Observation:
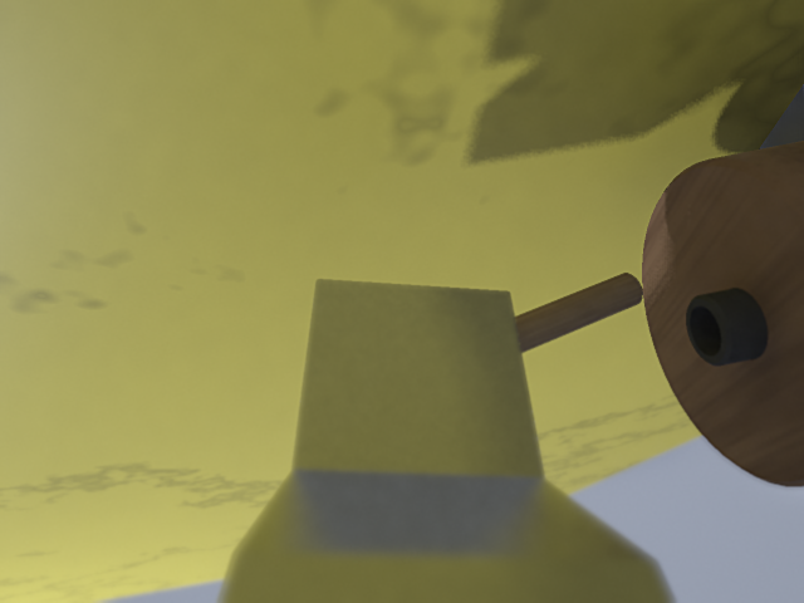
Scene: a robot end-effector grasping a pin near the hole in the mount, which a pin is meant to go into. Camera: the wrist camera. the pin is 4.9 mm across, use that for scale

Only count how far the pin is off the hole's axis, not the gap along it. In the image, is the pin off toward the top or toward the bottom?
Top

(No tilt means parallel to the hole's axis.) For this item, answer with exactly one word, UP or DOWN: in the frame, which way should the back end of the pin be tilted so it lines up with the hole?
UP

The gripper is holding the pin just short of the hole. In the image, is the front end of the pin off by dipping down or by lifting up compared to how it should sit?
up

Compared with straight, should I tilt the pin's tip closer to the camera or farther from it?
Closer to the camera.

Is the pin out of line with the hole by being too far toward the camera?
No
